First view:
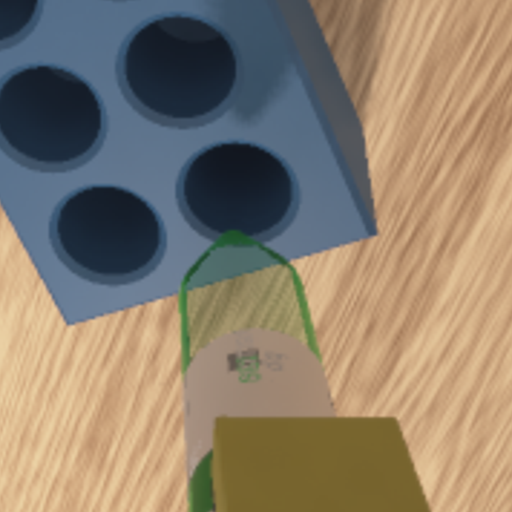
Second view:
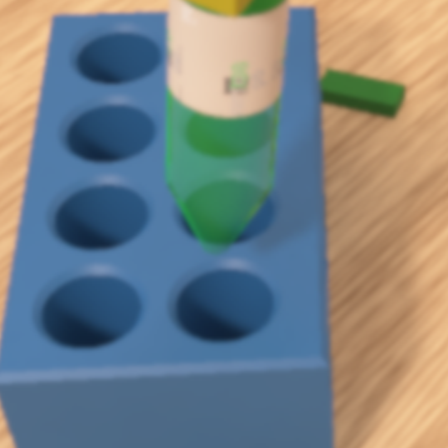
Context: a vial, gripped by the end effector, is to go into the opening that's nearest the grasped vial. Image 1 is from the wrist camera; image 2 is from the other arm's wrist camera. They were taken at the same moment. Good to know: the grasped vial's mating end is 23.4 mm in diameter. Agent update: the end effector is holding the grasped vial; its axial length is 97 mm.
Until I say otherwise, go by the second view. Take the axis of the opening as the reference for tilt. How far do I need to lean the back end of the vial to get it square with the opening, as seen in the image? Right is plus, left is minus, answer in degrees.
-8°
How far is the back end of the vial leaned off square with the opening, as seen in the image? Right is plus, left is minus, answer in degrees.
8°
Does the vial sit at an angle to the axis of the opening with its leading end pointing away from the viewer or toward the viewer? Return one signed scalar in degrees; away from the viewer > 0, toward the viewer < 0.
-1
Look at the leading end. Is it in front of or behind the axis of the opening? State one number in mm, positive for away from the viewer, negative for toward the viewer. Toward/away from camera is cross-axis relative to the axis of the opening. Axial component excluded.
0.1
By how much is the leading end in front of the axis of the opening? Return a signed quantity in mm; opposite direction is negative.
-0.1
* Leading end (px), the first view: (233, 243)
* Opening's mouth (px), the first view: (237, 194)
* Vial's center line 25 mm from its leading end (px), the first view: (243, 311)
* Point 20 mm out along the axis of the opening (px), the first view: (233, 246)
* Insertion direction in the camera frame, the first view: [0.15, -0.38, 0.91]
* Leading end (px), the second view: (215, 245)
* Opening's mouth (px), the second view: (224, 299)
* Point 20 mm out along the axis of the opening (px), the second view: (215, 242)
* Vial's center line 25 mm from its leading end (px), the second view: (220, 164)
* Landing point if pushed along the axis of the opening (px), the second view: (223, 299)
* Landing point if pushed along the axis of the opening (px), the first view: (236, 194)
